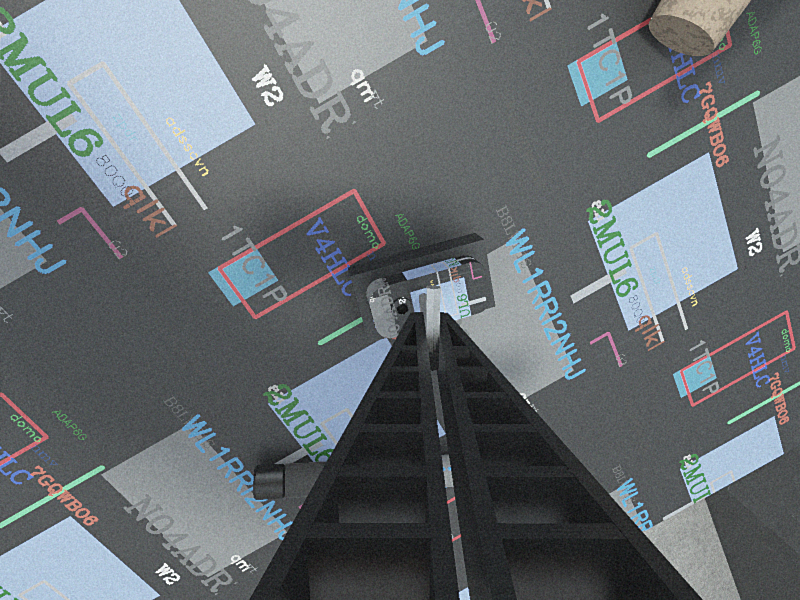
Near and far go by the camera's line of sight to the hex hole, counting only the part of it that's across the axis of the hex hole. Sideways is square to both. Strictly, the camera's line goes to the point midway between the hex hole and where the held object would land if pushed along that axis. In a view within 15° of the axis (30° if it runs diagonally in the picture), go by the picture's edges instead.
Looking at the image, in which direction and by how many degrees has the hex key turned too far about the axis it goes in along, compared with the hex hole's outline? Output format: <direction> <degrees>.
clockwise 13

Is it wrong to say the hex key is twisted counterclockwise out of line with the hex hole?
Yes

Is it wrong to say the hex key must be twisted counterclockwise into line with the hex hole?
No

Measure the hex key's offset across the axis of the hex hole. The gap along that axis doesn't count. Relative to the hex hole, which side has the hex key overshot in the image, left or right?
Right

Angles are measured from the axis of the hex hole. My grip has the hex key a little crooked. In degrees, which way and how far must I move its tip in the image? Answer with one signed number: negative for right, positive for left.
8°

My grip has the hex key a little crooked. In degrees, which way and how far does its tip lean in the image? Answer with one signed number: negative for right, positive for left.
-8°

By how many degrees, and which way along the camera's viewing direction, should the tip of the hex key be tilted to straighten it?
8° toward the camera

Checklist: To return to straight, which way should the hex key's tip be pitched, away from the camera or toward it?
The tip should be pitched 8° toward the camera.
